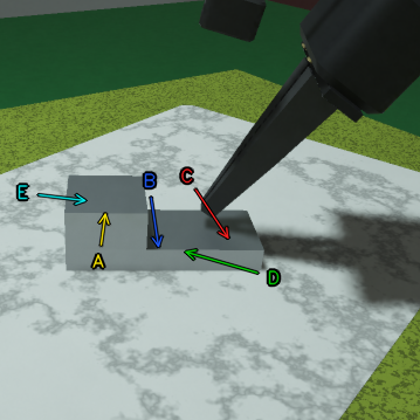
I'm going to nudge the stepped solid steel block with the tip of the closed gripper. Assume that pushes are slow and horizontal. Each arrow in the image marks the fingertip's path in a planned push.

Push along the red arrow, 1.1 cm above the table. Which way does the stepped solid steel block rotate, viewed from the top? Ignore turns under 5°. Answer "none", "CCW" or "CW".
CW
